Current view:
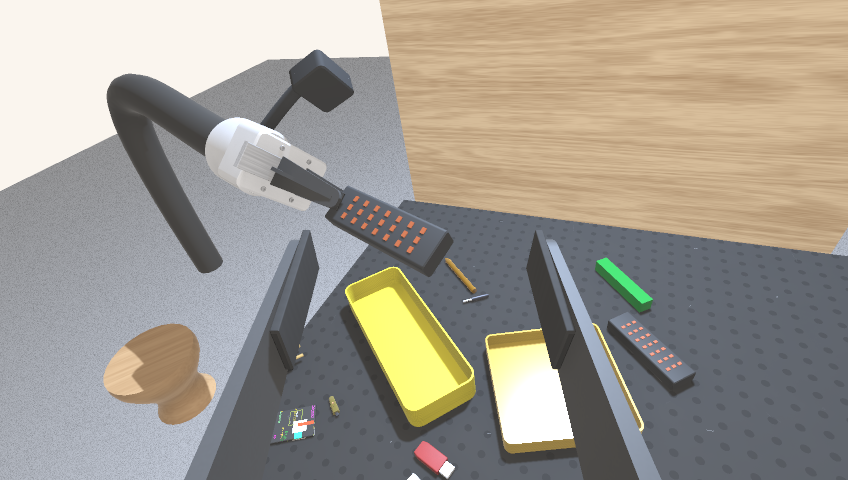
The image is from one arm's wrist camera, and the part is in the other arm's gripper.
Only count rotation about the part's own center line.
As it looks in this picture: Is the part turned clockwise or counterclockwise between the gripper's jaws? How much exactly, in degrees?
clockwise, 16°
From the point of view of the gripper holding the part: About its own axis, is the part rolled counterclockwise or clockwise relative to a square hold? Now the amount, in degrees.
counterclockwise, 16°
